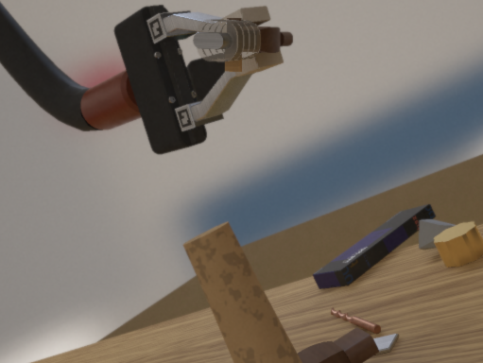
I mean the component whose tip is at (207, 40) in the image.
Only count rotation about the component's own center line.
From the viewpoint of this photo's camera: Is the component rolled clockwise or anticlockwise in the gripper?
clockwise
